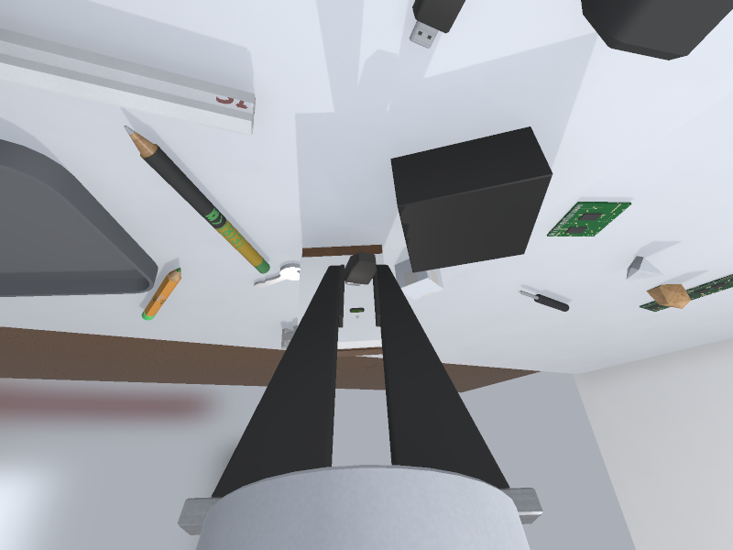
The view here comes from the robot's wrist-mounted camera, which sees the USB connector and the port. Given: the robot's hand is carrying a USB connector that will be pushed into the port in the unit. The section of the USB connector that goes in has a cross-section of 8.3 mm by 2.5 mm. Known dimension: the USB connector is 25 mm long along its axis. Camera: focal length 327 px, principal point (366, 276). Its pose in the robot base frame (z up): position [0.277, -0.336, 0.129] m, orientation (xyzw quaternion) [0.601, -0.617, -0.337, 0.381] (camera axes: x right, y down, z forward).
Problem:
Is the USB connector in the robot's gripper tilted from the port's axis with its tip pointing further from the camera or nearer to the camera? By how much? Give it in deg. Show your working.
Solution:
Tip at (352, 283)
20 mm back along its center line: (364, 263)
If it were straight, that would be at (351, 263)
The difference has a component of 1.1 px further from the camera
At about 1.82 px/mm, that's 1.1 / 1.82 = 0.6 mm
Its back end leans asin(0.6 / 20) = 2° that way, so its tip points nearer to the camera
=> 2° nearer
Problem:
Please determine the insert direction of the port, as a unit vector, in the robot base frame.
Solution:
[-1.00, 0.00, 0.00]
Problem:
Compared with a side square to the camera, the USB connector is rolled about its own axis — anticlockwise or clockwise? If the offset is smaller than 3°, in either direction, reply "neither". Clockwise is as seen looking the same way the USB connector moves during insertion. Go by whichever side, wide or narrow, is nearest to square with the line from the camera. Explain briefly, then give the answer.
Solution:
Across its tip, its midline runs from (345, 282) to (360, 284)
Square to the camera, that would run from (345, 279) to (359, 287)
So it's rolled about 26° anticlockwise
=> anticlockwise
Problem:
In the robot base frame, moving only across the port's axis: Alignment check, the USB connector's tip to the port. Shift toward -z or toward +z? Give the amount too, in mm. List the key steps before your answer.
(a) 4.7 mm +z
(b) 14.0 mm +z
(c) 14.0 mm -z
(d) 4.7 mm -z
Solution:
Move to the right ≈ 1.8 mm, along [0.00, -1.00, 0.01]
Move further from the camera ≈ -4.7 mm, along [0.00, -0.01, -1.00]
z: 1.8 × 0.01 + -4.7 × -1.0 = 4.7 mm
=> a
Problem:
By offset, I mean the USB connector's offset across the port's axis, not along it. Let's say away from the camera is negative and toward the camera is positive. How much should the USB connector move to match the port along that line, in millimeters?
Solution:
+4.7 mm
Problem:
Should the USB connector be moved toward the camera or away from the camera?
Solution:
toward the camera
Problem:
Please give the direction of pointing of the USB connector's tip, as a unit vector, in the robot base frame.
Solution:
[-0.96, 0.29, 0.03]
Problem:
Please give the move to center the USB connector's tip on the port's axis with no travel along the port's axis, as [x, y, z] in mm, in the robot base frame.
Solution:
[0.0, -1.8, 4.7]
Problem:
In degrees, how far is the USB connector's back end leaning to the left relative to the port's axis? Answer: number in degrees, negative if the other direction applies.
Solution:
-17
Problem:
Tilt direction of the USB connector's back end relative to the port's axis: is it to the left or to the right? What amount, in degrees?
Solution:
17° right
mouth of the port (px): (357, 310)
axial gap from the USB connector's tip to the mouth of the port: 24.2 mm
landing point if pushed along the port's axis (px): (353, 302)
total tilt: 17°
